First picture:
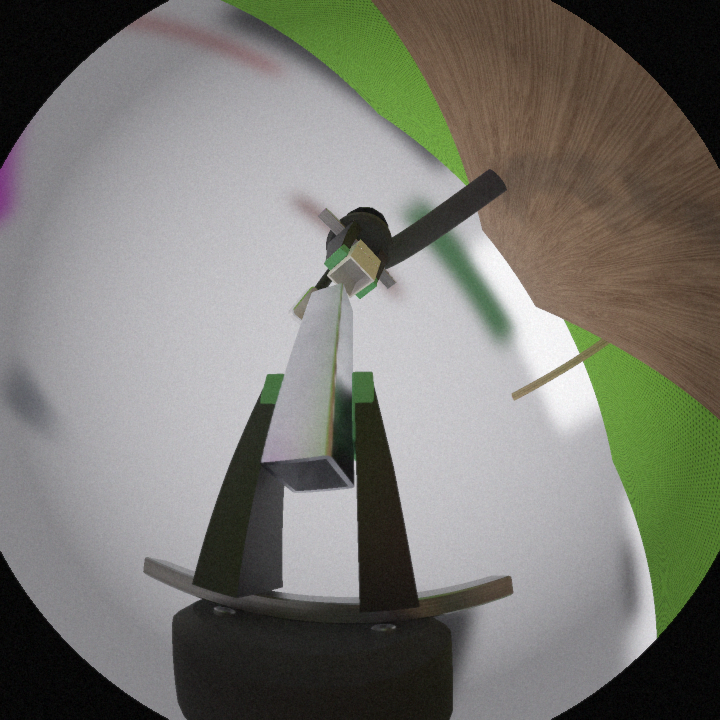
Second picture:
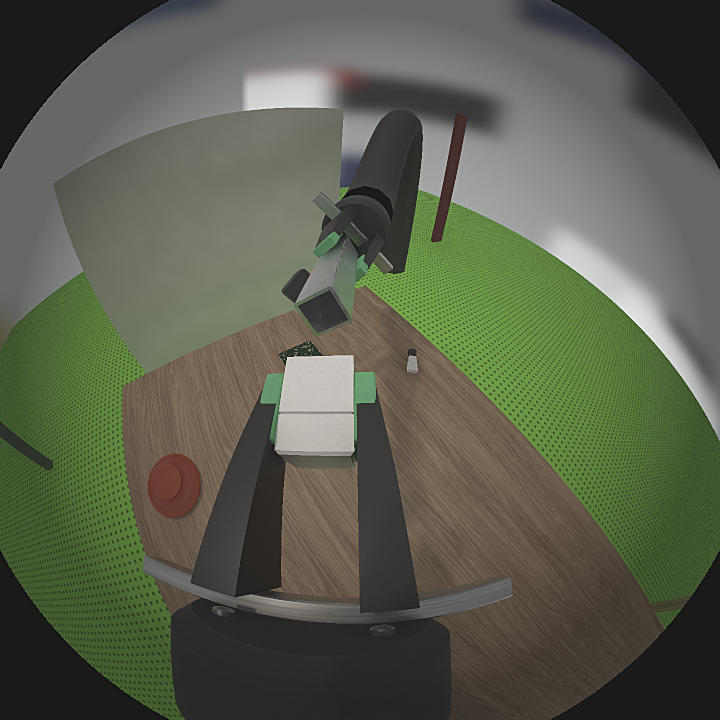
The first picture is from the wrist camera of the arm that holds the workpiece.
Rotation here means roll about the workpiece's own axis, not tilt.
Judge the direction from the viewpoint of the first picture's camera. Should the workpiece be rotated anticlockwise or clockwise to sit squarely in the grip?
clockwise
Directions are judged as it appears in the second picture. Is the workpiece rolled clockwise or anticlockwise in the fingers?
clockwise
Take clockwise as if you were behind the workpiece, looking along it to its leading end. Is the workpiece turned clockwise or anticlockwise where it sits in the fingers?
anticlockwise
